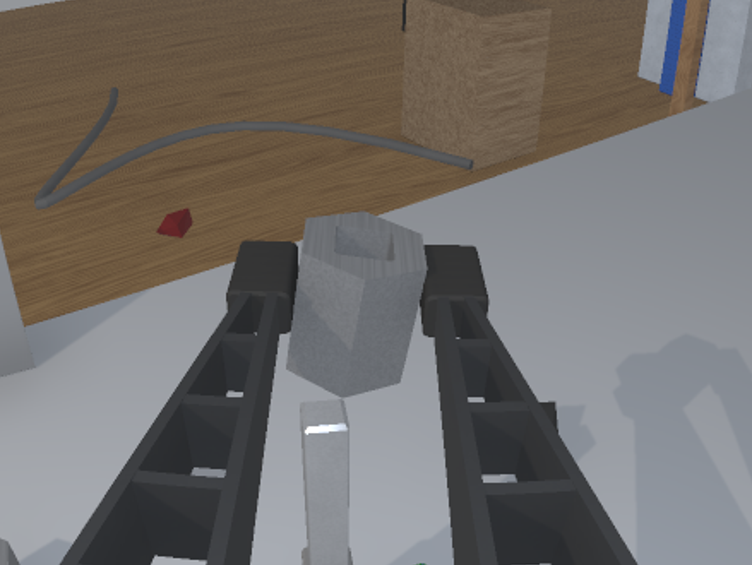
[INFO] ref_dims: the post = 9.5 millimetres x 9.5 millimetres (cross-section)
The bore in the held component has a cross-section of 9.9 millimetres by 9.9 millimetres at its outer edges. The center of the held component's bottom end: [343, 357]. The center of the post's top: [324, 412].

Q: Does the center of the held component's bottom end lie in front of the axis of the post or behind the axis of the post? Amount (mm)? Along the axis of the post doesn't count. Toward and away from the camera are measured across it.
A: 6.8 mm in front
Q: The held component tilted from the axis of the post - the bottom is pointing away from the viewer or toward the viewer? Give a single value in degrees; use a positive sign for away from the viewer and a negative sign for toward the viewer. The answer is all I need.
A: -2
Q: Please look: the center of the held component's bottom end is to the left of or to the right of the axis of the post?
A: right
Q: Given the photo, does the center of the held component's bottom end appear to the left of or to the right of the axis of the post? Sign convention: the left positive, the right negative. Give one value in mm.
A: -3.8
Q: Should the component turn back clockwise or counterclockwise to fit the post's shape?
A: counterclockwise
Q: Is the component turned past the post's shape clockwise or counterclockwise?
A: clockwise
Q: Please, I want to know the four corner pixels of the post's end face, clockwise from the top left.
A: [303, 401], [340, 398], [345, 424], [307, 427]
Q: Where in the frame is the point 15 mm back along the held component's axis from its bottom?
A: [355, 290]
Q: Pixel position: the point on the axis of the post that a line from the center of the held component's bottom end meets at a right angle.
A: [322, 334]
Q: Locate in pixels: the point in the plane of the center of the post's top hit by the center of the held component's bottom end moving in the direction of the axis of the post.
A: [343, 435]
